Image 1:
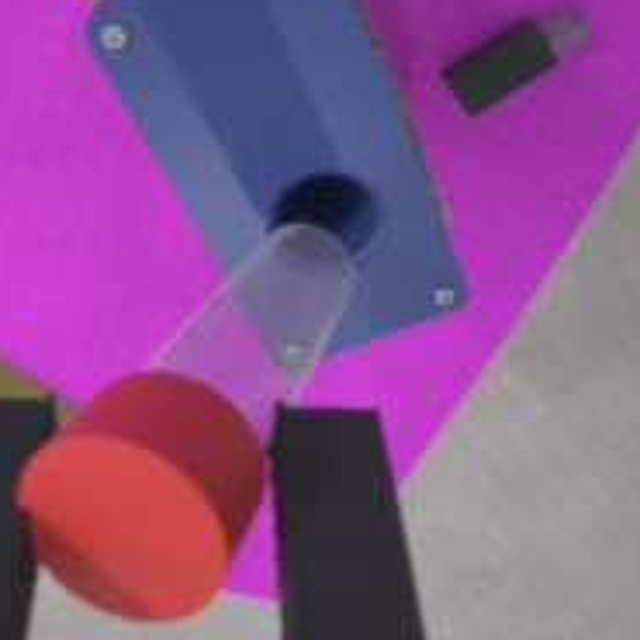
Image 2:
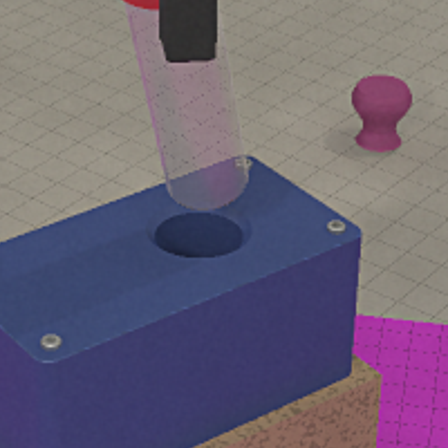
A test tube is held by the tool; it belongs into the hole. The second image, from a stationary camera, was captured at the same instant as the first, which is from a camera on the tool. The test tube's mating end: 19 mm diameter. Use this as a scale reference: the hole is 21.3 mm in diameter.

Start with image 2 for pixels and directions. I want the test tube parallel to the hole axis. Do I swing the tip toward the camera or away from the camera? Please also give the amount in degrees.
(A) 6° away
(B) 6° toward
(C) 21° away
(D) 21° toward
D

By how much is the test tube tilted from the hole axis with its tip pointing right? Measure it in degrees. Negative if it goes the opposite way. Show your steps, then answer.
Tip at (207, 179)
30 mm back along its center line: (190, 95)
If it were straight, that would be at (209, 63)
The difference has a component of 19.1 px left
At about 4.57 px/mm, that's 19.1 / 4.57 = 4.2 mm
Its back end leans asin(4.2 / 30) = 8° that way, so its tip points right
Answer: 8

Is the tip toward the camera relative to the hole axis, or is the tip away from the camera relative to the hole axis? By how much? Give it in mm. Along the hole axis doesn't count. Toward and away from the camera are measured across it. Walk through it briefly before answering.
Image 2: tip at (207, 179), hole at (199, 228)
Image 1: tip at (305, 271), hole at (328, 225)
Let g be the gap along the axis, d the offset away from image 2's camera, and s the offset to the right in image 2
s ≈ 1.8 mm
In image 2 it looks 11.3 mm out along the axis: 0.84 g + 0.54 d = 11.3
In image 1 it looks -6.2 mm across the axis (right is positive): 0.88 d - 0.47 s = -6.2
Solving: g = 17.4 mm, d = -6.1 mm
Answer: toward, 6.1 mm

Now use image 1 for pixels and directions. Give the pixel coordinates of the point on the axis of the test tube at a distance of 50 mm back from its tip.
(222, 388)

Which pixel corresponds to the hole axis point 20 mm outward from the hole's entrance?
(341, 277)

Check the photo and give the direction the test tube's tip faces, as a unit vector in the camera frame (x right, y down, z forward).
[0.33, -0.47, 0.82]

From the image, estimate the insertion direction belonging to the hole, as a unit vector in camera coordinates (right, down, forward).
[0.01, -0.67, 0.74]

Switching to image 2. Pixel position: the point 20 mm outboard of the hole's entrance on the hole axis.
(200, 156)

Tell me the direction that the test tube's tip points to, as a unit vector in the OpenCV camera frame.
[0.16, 0.59, 0.80]

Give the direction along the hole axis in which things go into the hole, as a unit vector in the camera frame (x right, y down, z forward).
[0.00, 0.84, 0.55]

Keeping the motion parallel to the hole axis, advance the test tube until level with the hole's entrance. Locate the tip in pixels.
(206, 243)

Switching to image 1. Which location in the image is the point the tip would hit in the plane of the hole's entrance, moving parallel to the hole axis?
(297, 227)

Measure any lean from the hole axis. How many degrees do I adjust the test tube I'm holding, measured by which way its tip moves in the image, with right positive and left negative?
-15°

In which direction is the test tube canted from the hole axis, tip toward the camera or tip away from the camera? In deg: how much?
away, 17°

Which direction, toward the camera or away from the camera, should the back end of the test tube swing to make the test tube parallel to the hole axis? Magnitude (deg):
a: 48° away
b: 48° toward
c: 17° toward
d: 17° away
d
